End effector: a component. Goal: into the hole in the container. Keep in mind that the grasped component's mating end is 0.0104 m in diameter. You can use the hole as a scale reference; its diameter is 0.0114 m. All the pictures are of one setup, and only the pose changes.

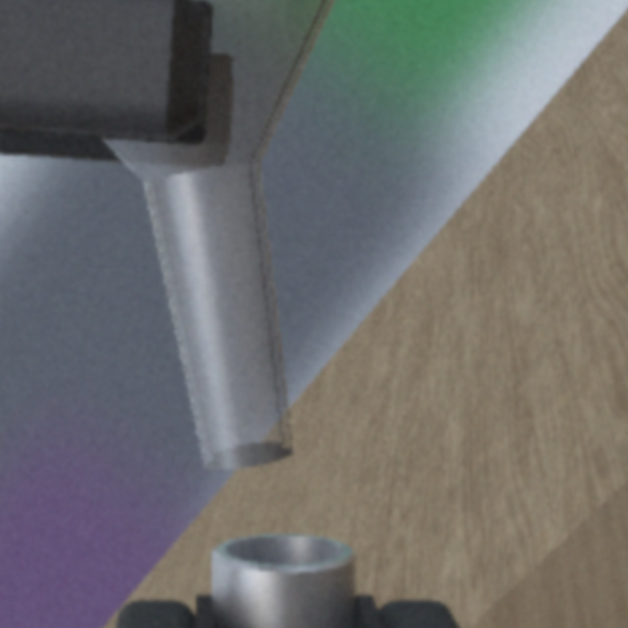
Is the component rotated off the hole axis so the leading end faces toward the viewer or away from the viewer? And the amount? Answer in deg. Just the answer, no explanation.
1.1° away

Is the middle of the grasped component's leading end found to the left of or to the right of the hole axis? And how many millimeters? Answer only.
3 mm left

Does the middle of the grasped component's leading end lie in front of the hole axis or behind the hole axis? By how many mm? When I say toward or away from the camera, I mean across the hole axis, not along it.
5 mm in front

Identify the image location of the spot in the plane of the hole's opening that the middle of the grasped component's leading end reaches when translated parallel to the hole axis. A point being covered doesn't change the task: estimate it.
x=248, y=561

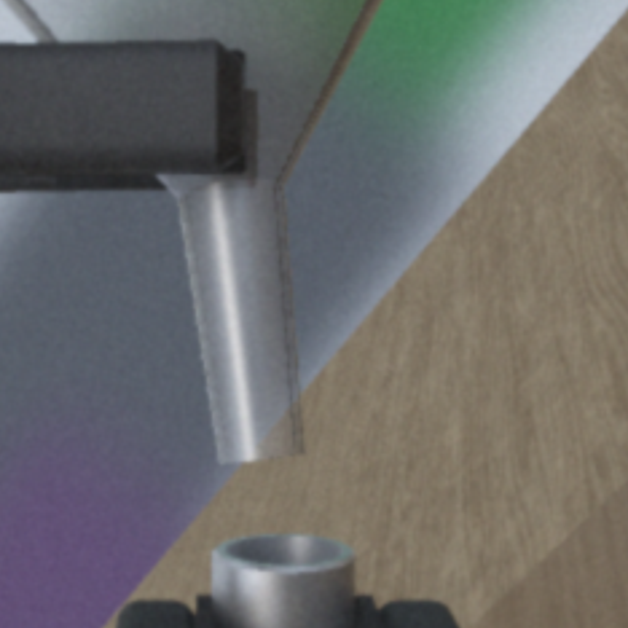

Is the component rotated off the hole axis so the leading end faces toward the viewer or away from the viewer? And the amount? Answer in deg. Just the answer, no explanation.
9.4° toward

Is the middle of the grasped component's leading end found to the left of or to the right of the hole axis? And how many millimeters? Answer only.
2 mm left

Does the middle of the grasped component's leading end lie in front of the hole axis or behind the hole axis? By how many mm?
1 mm behind

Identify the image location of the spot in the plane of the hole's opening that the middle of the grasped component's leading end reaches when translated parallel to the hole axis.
x=261, y=546

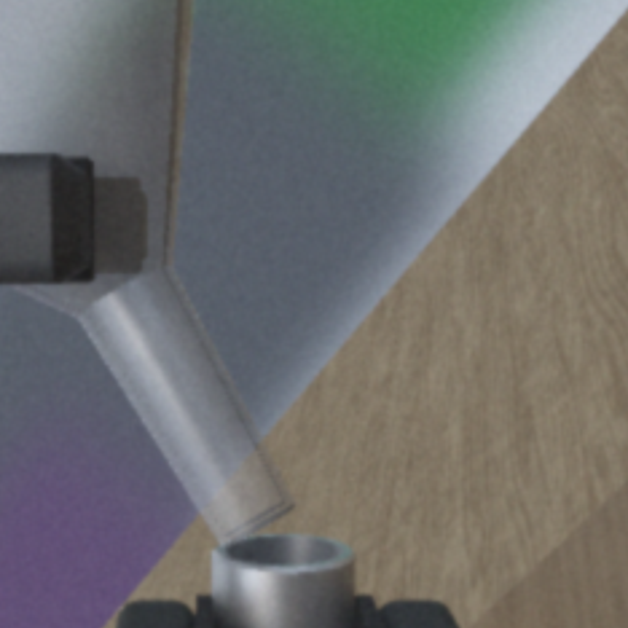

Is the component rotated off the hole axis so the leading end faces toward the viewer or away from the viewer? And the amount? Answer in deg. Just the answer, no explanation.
7.4° toward

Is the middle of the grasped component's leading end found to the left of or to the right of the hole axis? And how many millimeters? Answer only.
2 mm left

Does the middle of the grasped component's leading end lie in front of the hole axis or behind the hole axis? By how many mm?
0 mm

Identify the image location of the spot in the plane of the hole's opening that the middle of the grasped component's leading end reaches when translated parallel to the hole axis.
x=259, y=548

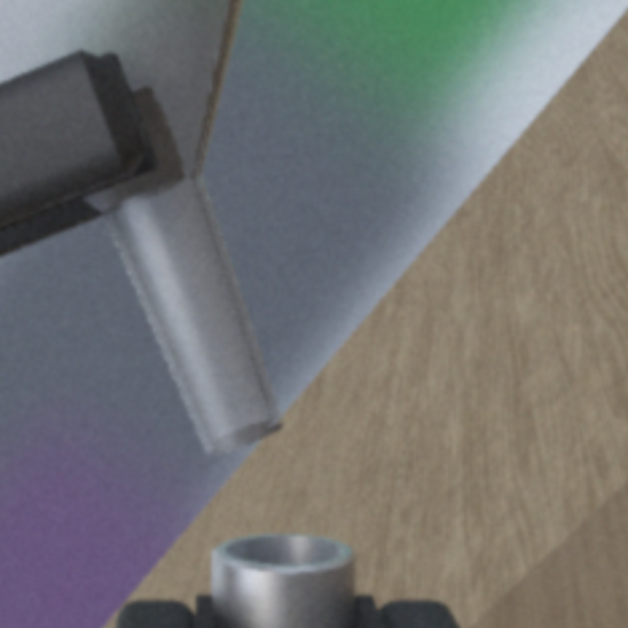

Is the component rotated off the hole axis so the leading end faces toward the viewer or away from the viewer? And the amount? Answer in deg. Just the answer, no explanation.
0.1° toward

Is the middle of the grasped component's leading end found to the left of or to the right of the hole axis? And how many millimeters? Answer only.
4 mm left

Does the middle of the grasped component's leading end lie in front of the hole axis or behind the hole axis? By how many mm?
6 mm behind

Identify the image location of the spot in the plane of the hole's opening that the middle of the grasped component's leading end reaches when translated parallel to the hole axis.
x=245, y=534

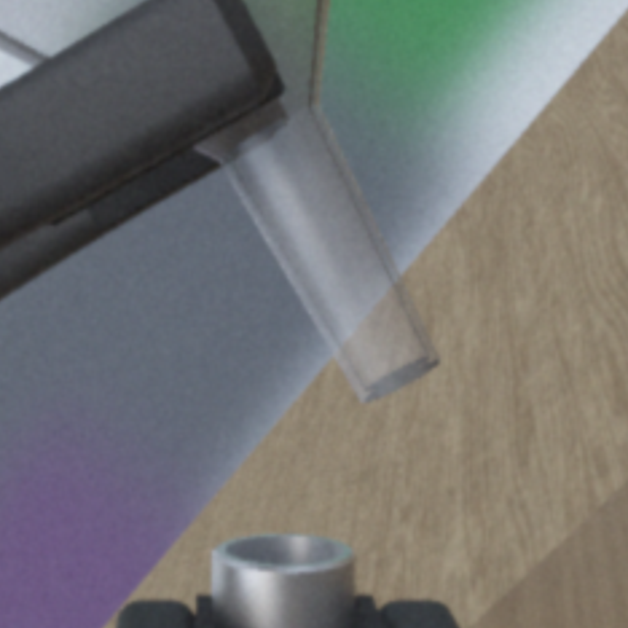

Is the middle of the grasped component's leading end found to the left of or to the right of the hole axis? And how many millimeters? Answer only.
11 mm right

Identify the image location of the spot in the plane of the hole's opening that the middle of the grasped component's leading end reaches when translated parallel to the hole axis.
x=397, y=551
